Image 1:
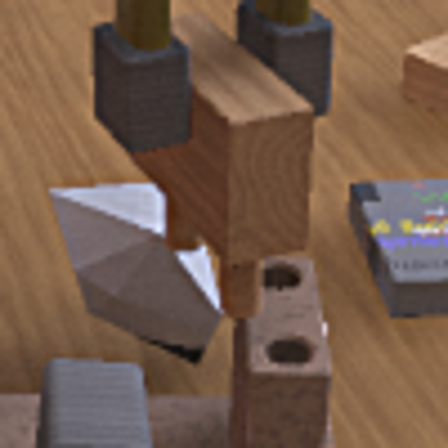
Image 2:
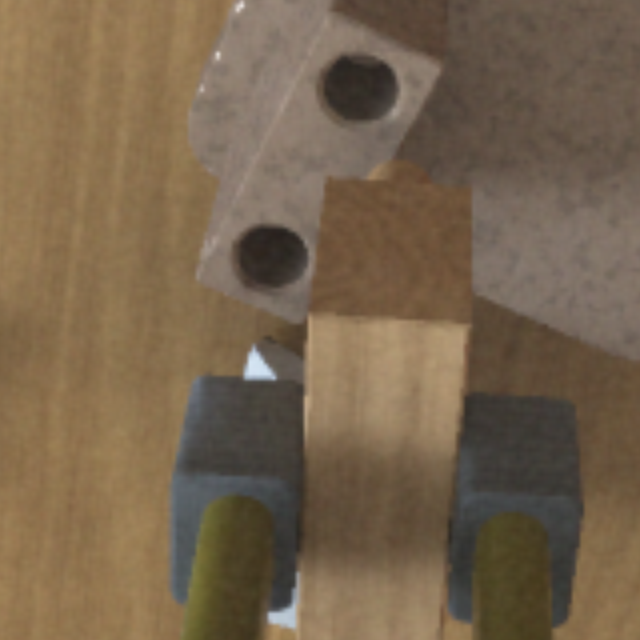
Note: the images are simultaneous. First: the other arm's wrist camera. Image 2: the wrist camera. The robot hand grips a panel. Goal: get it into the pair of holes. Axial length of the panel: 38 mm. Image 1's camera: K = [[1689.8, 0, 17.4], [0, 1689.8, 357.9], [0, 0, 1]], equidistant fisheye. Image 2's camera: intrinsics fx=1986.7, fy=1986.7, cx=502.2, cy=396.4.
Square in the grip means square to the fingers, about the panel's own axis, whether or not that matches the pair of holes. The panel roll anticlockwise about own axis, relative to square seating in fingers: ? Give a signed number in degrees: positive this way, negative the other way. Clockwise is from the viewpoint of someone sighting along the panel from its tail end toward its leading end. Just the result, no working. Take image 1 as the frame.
0

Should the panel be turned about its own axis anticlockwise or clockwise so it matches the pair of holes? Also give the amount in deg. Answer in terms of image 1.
22° clockwise

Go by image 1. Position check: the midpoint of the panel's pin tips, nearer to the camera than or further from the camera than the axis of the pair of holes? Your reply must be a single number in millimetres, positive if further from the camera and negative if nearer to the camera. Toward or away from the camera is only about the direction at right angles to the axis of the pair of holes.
4

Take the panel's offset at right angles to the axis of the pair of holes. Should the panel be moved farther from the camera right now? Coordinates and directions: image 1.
No

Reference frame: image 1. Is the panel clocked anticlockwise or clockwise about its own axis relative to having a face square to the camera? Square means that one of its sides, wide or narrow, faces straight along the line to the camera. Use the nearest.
Anticlockwise
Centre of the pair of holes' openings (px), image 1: (282, 311)
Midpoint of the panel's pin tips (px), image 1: (211, 277)
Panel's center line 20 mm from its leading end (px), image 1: (213, 168)
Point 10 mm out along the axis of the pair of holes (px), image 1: (286, 258)
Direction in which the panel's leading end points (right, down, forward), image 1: [0.04, 0.82, 0.57]
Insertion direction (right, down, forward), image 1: [0.03, 0.82, 0.57]
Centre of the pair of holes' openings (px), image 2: (315, 177)
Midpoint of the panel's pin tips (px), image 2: (392, 278)
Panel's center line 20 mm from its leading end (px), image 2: (385, 388)
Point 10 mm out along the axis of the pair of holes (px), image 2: (307, 226)
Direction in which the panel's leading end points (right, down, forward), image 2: [-0.01, -0.57, 0.82]
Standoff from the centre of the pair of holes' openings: 3 mm
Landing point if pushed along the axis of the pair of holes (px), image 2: (394, 263)
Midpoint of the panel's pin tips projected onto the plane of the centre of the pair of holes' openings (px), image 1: (210, 292)

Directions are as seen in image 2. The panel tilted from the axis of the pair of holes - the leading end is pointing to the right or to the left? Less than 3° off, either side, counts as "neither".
neither
